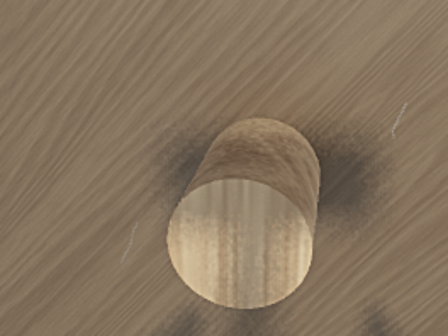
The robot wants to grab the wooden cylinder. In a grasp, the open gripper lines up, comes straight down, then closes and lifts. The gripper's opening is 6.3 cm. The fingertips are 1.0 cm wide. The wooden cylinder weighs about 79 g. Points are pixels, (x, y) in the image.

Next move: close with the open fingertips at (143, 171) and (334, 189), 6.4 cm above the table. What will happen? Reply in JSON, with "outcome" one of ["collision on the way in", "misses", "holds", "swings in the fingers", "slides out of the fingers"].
{"outcome": "slides out of the fingers"}
